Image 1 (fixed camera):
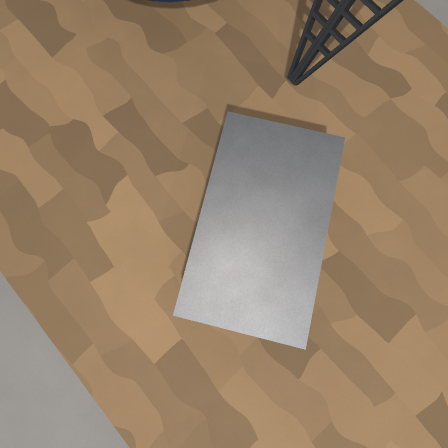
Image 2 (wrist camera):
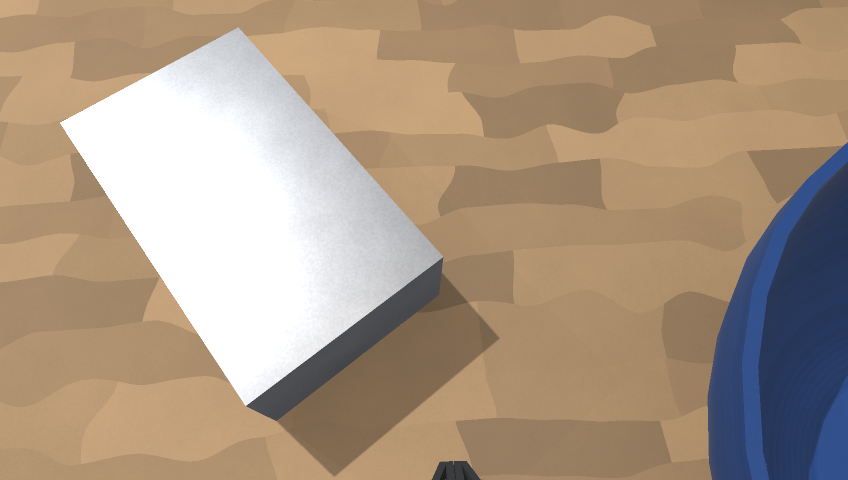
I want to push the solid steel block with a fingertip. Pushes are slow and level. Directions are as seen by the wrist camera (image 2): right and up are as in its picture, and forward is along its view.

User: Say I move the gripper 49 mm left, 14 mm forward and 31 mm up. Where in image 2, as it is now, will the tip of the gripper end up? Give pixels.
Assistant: [286, 345]

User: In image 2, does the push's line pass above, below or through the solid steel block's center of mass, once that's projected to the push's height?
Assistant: Below it

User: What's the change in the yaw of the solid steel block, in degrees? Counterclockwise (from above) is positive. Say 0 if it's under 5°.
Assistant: -8
